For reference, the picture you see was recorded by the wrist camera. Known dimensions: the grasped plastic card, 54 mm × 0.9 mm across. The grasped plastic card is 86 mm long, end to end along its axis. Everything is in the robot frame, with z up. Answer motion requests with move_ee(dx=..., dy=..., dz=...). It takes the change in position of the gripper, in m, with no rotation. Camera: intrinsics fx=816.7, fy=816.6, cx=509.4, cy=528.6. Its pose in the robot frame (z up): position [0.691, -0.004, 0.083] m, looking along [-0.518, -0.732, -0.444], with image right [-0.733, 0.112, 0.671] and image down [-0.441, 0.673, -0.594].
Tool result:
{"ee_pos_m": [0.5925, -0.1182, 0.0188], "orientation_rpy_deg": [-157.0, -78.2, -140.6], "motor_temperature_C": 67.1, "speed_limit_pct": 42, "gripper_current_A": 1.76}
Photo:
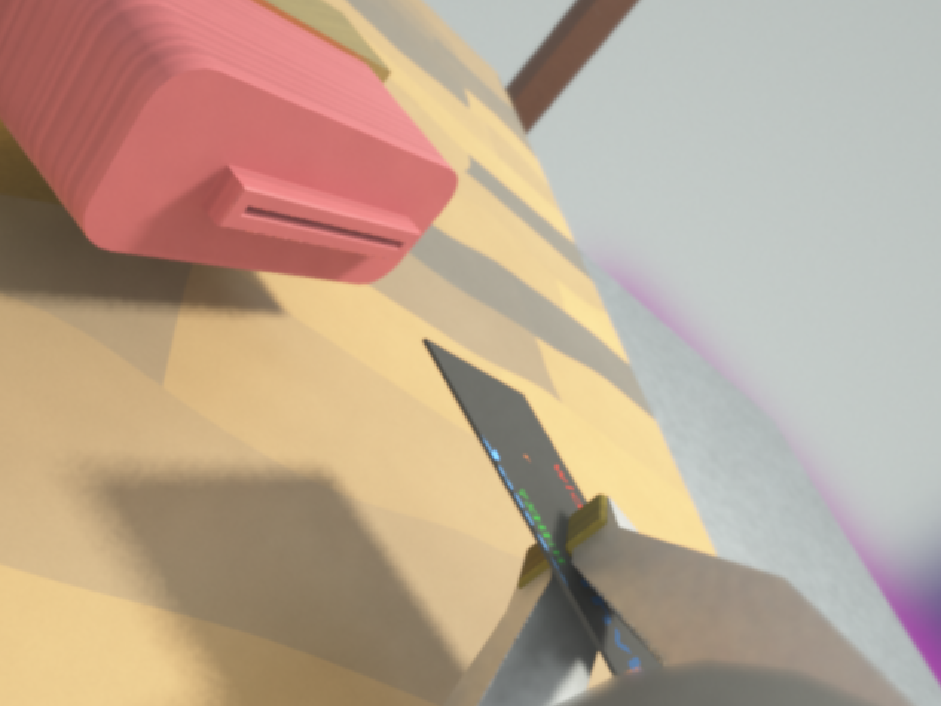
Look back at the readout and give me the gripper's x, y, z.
[0.5925, -0.1182, 0.0188]
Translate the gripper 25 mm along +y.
move_ee(dx=0.0000, dy=0.0250, dz=0.0000)
